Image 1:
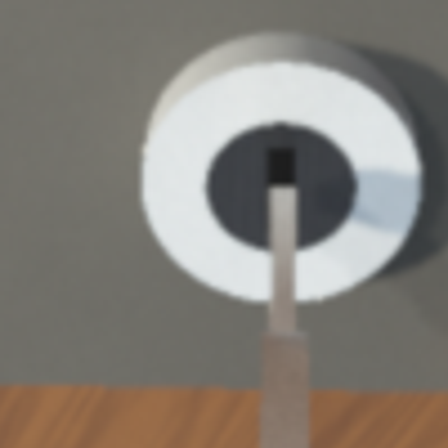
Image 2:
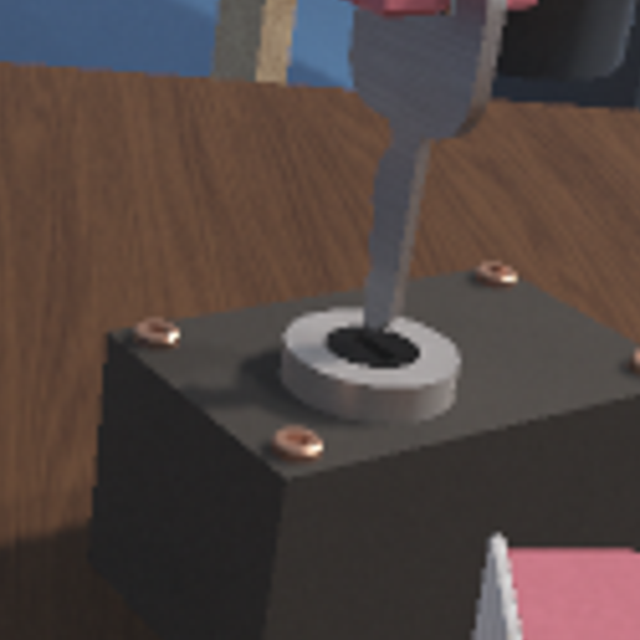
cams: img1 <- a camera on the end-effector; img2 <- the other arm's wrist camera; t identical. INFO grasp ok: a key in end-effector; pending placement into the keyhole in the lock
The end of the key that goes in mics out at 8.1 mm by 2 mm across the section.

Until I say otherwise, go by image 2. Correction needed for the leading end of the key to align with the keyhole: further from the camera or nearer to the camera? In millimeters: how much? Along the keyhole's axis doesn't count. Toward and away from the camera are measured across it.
0 mm
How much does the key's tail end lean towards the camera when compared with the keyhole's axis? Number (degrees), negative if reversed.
0
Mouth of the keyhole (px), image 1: [281, 189]
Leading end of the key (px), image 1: [282, 209]
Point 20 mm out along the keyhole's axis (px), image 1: [280, 319]
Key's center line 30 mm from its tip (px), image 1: [281, 426]
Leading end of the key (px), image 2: [374, 325]
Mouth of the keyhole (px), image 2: [372, 346]
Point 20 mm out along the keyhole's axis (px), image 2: [393, 217]
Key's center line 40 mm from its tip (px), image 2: [419, 52]
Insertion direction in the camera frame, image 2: [-0.11, 0.88, 0.46]
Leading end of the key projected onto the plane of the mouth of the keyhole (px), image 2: [371, 346]
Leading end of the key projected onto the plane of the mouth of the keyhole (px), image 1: [282, 189]
